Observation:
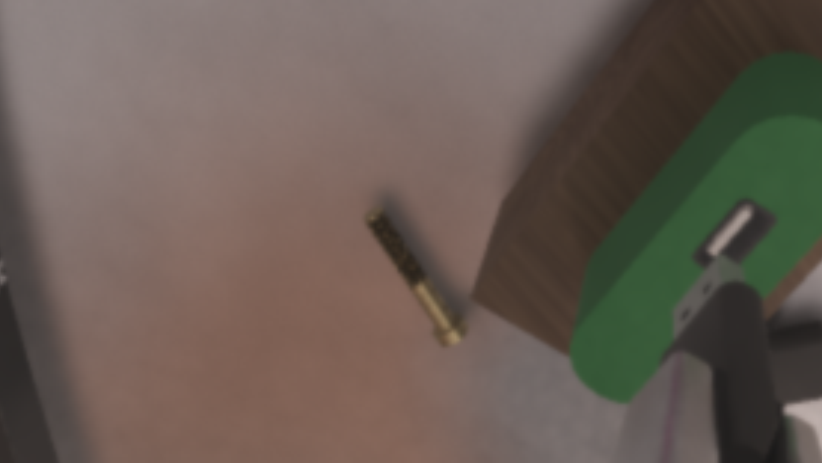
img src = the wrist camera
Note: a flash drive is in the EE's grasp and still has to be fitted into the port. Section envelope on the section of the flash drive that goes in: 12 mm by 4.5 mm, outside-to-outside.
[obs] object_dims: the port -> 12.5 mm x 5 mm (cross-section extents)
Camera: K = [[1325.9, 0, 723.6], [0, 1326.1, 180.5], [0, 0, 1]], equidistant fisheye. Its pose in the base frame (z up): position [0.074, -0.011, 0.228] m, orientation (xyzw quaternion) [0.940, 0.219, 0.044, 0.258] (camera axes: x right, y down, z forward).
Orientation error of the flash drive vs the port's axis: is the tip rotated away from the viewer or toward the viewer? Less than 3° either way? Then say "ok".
away
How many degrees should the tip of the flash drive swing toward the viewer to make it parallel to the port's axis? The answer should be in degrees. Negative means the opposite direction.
5
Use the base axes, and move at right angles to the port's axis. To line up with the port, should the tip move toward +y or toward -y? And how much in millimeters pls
+y, 2.9 mm
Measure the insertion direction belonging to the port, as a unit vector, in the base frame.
[0.00, 0.00, -1.00]
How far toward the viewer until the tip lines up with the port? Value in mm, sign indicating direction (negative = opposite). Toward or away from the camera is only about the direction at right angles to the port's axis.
1.6
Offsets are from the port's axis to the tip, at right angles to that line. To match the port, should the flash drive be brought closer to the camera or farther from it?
Closer
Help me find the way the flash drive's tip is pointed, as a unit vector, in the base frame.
[-0.03, -0.11, -0.99]
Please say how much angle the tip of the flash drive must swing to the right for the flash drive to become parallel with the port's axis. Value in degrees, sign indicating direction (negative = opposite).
4
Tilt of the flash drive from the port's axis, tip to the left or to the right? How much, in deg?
left, 4°
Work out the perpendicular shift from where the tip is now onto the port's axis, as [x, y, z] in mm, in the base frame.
[2.6, 2.9, 0.0]
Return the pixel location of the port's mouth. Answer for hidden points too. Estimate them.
(734, 238)
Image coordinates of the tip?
(707, 289)
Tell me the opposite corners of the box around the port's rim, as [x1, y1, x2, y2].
[697, 202, 771, 273]
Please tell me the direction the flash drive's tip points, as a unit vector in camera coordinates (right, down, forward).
[-0.04, -0.42, 0.90]
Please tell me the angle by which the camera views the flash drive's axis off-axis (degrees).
30°
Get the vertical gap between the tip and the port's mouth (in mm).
11.6 mm
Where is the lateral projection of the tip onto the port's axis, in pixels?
(732, 281)
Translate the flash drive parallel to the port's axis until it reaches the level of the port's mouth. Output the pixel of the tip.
(710, 246)
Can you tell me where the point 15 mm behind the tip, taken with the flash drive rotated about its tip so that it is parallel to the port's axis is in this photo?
(703, 351)
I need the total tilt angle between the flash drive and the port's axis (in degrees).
7°
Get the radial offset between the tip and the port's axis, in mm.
3.9 mm
